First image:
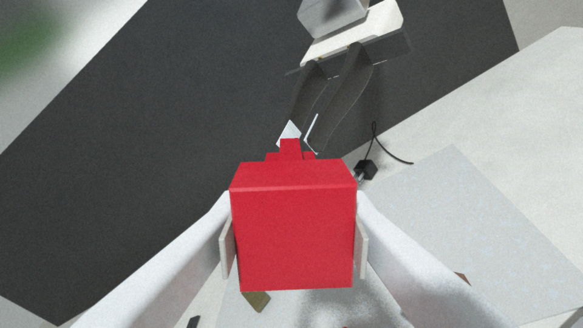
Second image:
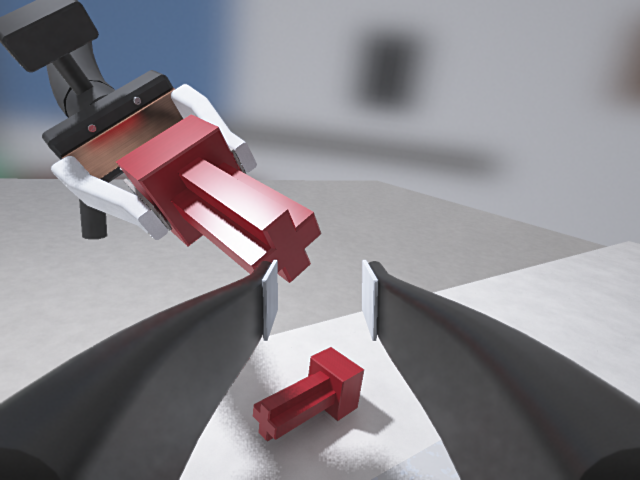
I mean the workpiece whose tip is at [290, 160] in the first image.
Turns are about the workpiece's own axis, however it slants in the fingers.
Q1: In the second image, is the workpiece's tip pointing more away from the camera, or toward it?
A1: Toward
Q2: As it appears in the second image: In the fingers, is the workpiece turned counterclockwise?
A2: No
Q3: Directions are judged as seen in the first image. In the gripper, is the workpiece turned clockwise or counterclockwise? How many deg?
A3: Counterclockwise, 1.6°
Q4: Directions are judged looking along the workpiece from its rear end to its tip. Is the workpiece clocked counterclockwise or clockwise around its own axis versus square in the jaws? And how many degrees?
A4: Counterclockwise, 1.6°
